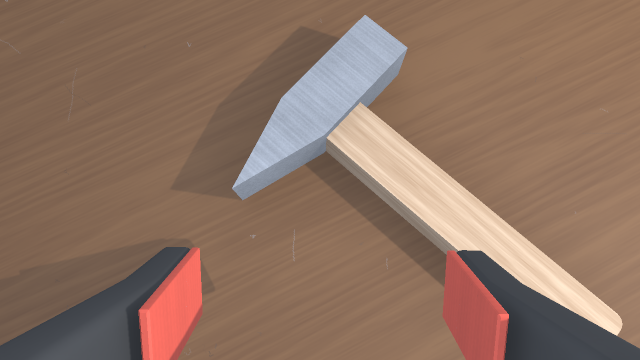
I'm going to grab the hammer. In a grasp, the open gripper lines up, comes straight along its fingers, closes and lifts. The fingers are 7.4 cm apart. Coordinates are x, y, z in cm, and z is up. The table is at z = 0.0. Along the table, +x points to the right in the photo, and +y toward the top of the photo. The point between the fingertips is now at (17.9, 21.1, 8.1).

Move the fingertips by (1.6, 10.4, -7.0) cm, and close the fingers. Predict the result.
It's held firmly, and lifts cleanly.

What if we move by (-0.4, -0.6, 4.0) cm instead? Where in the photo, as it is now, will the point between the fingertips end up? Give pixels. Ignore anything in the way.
(302, 310)

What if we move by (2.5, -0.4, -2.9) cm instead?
(389, 293)

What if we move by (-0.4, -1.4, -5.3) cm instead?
(311, 317)
